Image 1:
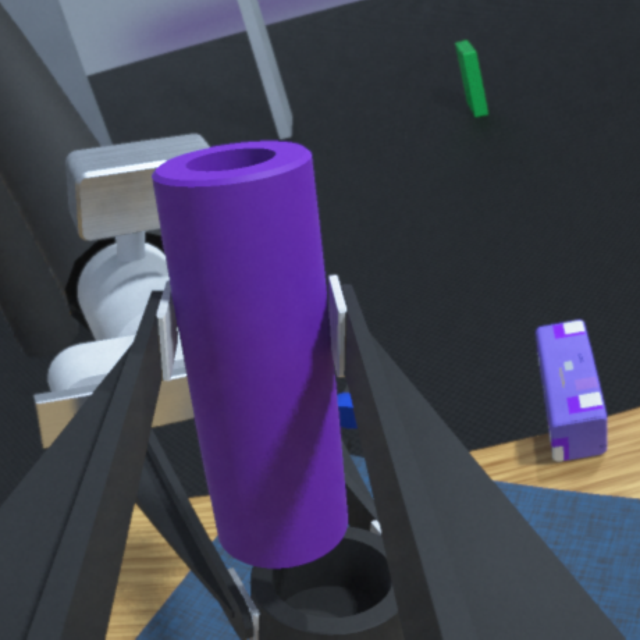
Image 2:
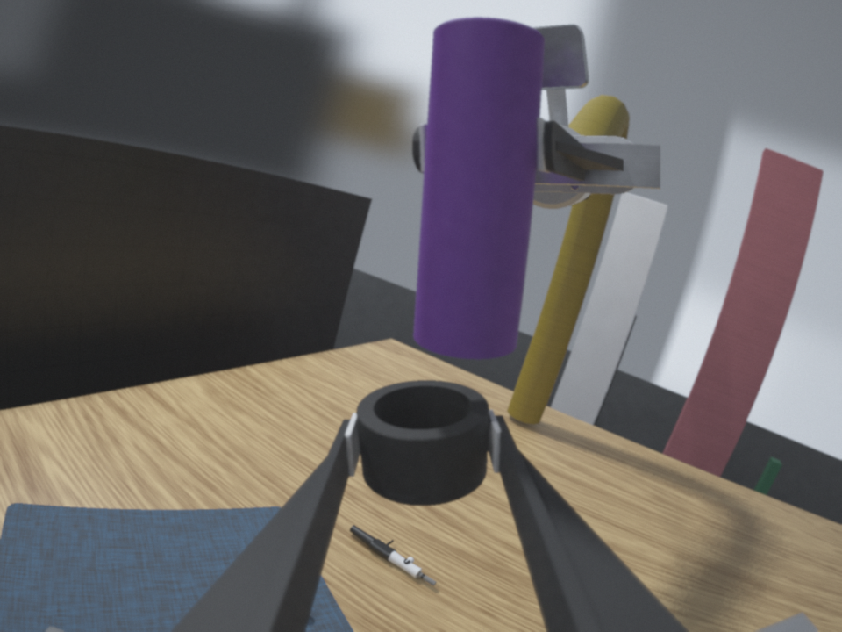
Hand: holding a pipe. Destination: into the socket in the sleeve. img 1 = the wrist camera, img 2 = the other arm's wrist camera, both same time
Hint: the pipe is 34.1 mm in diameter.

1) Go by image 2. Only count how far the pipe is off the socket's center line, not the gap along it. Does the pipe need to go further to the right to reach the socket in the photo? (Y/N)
N
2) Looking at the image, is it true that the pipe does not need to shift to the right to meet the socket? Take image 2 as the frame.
Yes
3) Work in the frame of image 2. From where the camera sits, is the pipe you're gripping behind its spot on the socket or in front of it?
In front
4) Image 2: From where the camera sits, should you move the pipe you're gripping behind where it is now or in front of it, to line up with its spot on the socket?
Behind
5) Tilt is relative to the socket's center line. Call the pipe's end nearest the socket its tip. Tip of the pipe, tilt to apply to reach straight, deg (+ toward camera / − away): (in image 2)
2°
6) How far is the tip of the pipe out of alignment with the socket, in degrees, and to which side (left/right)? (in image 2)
5 degrees, left
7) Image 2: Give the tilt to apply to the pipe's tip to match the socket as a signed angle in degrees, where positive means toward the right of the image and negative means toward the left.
+5°
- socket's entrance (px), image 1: (332, 575)
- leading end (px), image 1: (282, 524)
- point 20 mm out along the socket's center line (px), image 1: (334, 524)
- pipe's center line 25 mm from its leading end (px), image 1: (271, 449)
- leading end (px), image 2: (465, 339)
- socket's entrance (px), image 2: (422, 405)
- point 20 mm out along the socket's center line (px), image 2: (420, 352)
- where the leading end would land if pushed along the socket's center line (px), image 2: (465, 406)
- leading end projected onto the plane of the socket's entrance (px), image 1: (282, 588)
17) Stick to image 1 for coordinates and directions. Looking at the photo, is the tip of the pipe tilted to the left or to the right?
To the right.
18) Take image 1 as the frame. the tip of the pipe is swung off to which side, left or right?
right
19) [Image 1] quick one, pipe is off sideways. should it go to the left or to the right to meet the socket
to the right
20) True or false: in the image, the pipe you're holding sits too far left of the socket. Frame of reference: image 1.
True
